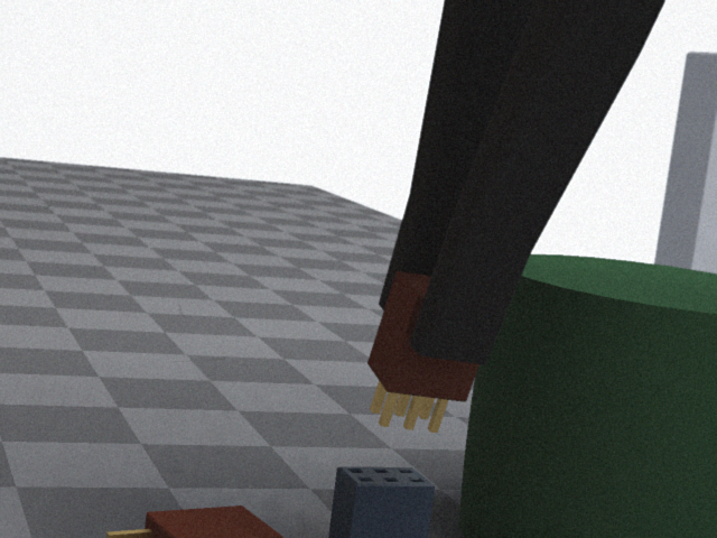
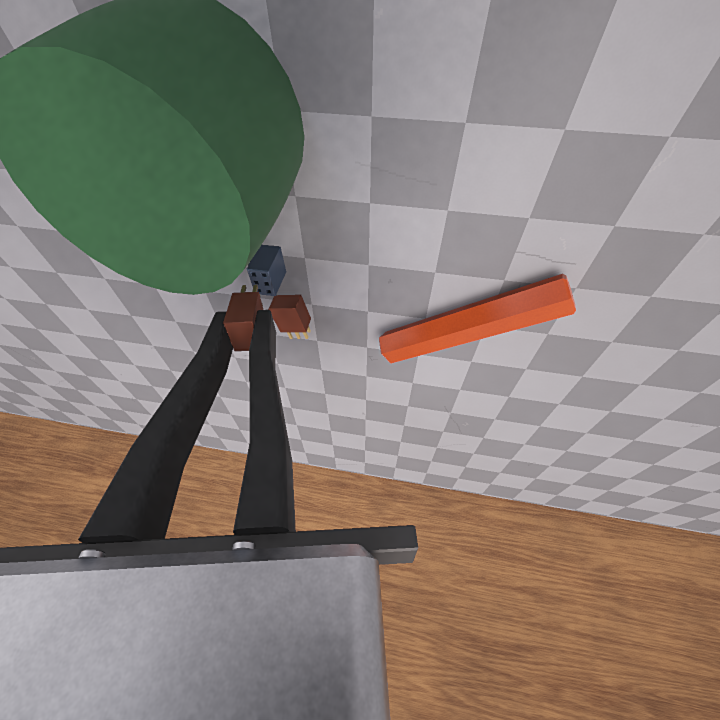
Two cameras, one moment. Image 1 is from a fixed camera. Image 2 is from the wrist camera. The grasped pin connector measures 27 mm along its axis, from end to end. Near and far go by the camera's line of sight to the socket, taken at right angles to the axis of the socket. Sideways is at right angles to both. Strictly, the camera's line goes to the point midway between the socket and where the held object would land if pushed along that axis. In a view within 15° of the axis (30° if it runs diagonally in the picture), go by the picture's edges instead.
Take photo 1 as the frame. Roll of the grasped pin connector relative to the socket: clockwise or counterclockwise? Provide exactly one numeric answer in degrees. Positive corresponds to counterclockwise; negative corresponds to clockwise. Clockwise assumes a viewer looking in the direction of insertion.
0.0
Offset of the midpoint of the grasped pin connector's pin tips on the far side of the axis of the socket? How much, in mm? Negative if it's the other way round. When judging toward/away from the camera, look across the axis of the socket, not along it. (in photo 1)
1
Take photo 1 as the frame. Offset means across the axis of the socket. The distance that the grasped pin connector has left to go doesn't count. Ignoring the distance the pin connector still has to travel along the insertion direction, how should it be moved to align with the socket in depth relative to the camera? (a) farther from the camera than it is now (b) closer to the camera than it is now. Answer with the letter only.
b
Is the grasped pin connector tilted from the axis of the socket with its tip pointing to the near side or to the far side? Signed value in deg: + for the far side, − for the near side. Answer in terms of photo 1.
9.6
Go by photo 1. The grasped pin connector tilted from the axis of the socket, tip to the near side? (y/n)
no
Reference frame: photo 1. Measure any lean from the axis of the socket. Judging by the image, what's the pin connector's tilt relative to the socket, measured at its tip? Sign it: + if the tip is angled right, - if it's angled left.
-10.2°
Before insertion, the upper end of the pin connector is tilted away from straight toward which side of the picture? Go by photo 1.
Right
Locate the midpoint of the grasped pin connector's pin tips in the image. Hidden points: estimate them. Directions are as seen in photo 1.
[403, 421]
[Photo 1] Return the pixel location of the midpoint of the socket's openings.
[385, 475]
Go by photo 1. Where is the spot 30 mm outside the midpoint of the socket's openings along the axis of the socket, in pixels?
[405, 318]
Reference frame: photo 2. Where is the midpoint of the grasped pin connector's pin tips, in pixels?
[252, 295]
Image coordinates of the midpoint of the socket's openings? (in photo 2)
[261, 283]
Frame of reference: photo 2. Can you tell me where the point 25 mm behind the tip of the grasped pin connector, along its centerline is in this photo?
[243, 333]
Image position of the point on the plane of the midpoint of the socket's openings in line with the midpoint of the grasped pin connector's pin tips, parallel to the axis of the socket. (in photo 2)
[260, 280]
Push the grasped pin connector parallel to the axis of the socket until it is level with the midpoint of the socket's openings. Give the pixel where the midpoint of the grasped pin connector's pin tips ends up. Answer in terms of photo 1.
[396, 475]
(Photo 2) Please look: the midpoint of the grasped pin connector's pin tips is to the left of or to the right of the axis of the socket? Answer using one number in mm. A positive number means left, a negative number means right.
1
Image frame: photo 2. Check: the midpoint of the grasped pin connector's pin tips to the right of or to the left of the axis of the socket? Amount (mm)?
left, 1 mm
